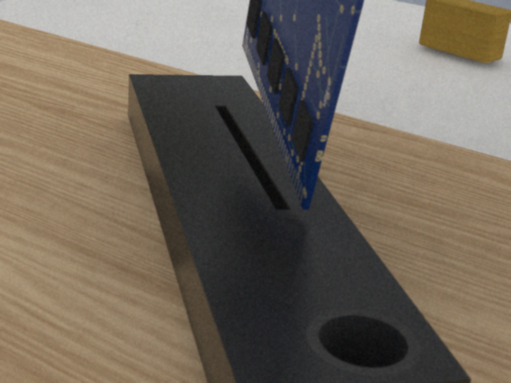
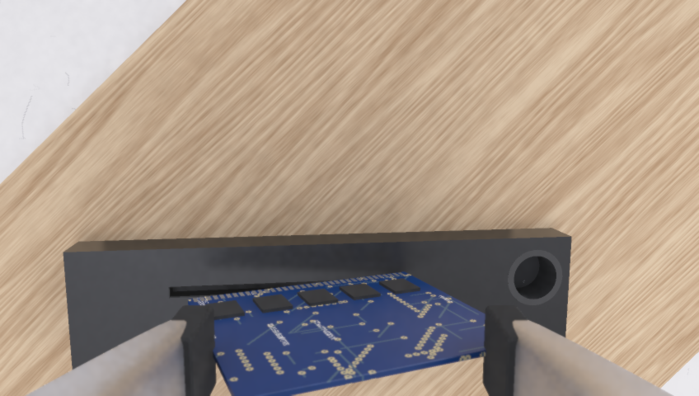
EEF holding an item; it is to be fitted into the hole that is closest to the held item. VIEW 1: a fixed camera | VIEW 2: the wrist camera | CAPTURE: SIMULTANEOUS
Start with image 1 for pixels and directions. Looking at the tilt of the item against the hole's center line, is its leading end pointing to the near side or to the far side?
far side
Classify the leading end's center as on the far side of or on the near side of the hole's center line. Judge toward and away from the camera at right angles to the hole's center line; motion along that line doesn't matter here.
near side
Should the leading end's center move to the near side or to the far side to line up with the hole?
far side
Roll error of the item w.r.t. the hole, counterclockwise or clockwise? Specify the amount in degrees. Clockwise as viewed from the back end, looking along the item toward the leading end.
0°
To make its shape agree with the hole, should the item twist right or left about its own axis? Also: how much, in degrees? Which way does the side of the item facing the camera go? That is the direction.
0°
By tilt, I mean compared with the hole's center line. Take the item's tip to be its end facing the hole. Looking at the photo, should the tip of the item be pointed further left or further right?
It should be pointed further right.
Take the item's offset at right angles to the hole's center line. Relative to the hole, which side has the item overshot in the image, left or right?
Right
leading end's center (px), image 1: (271, 118)
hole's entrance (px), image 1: (247, 149)
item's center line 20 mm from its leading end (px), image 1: (284, 54)
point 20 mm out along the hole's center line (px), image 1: (253, 82)
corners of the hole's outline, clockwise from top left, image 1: (215, 105), (225, 105), (289, 209), (276, 209)
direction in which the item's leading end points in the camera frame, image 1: [-0.15, 0.76, 0.64]
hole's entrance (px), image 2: (282, 287)
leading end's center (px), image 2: (304, 286)
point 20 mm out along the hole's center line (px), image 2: (283, 307)
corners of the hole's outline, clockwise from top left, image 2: (169, 287), (389, 279), (389, 288), (169, 297)
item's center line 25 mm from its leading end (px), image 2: (332, 310)
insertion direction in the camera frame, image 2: [-0.13, -0.15, 0.98]
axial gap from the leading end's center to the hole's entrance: 12.1 mm
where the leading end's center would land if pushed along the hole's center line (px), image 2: (302, 275)
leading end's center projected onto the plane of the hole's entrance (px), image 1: (267, 159)
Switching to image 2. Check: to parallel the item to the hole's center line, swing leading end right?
yes
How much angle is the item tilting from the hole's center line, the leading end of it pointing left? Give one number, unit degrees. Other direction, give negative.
16
